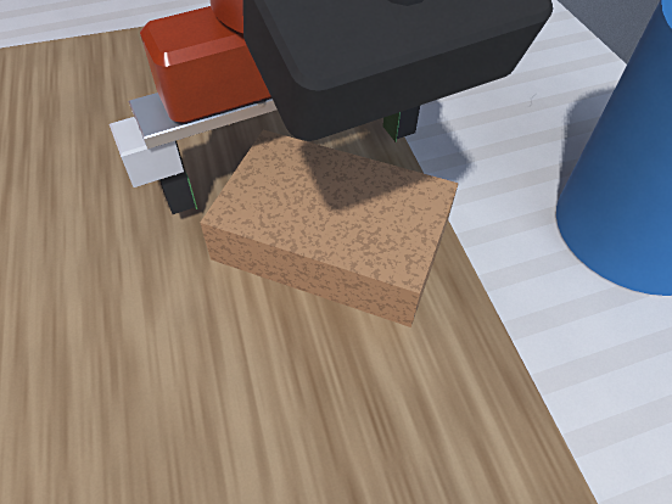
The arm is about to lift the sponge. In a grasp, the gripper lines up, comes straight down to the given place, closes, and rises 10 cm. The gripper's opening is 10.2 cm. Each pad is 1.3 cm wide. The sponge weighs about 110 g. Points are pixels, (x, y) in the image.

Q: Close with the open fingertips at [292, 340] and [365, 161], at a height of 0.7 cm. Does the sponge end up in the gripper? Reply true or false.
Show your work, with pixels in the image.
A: Way in: clear.
The fingers overlap it by 1.8 cm from their tips.
Width at the pads: 6.0 cm
Once gripped, the pads press on it head-on.
Weight: about 110 g
Center of mass: [332, 222], 0.2 cm horizontally from the middle of where it's gripped
The pads can hold that.
Answer: true
